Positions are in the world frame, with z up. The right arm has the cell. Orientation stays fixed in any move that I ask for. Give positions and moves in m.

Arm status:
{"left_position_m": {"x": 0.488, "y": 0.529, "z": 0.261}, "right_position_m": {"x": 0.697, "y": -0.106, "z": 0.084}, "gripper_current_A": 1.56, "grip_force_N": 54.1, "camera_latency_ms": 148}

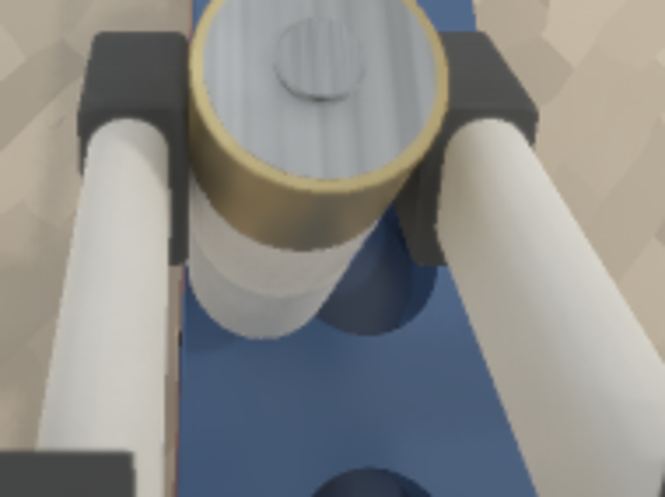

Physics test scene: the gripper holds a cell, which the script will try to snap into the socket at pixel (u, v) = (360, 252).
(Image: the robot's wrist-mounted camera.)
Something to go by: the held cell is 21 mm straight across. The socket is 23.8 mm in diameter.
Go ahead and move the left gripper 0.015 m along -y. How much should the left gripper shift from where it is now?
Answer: {"x": 0.000, "y": -0.015, "z": 0.000}
